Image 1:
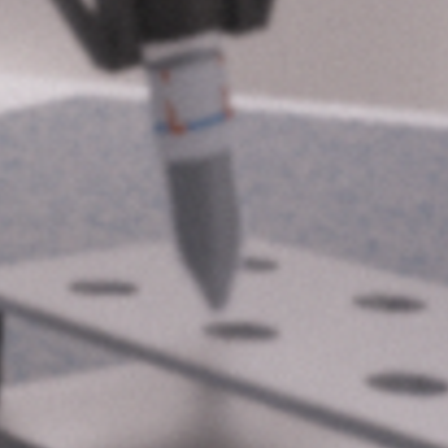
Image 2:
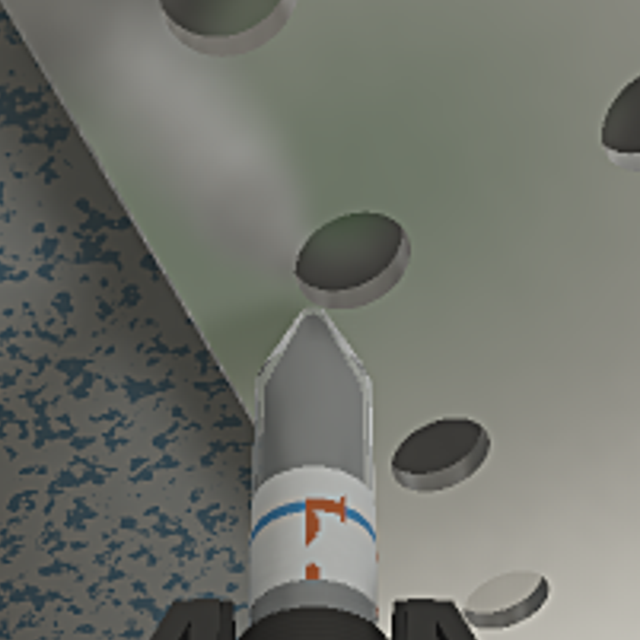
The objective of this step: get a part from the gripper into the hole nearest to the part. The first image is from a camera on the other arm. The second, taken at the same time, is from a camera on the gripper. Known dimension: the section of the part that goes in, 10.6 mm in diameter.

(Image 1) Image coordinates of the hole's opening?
(240, 331)

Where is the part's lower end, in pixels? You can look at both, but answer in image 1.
(219, 314)

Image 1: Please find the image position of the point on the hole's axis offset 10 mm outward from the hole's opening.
(248, 263)

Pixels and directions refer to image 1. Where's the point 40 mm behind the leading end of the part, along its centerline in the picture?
(180, 32)

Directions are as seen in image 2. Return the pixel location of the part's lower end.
(313, 317)

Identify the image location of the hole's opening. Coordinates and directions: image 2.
(353, 262)

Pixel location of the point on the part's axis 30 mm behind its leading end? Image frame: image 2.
(313, 560)

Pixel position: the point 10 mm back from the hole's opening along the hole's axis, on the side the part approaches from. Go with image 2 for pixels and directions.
(381, 332)

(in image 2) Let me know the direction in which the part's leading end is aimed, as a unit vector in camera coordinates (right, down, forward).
[0.00, -0.82, 0.57]

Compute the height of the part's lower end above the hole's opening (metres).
0.0036 m

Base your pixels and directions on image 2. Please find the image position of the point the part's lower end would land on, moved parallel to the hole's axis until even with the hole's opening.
(304, 293)

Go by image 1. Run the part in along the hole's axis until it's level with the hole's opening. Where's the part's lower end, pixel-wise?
(217, 338)

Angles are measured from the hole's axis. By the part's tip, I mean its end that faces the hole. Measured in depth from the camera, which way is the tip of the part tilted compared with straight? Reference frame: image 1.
Away from the camera

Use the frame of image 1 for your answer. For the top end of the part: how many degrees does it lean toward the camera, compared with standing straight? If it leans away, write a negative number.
+6°

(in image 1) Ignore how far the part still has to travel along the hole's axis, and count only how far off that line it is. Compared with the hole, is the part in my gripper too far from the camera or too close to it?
It's too close to the camera.

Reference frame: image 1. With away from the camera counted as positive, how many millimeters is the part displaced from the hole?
-4.5 mm

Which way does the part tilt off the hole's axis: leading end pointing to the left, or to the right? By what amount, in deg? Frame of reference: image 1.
right, 13 degrees
